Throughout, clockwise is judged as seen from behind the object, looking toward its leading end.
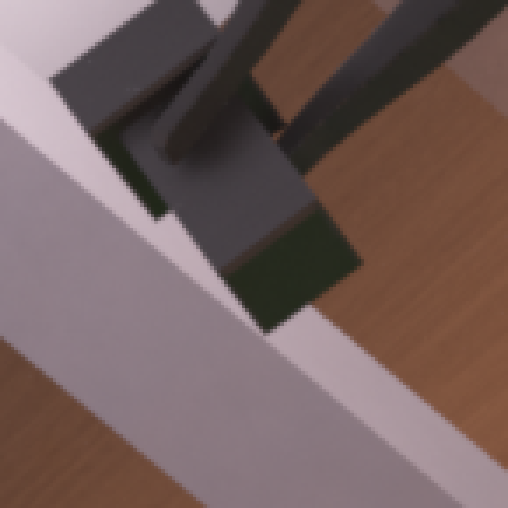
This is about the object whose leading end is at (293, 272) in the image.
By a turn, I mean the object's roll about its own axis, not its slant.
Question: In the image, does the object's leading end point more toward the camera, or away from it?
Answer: Toward

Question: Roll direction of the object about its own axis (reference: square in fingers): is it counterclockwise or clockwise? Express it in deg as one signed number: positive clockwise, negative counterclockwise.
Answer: 4

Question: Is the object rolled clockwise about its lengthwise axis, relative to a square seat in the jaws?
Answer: Yes
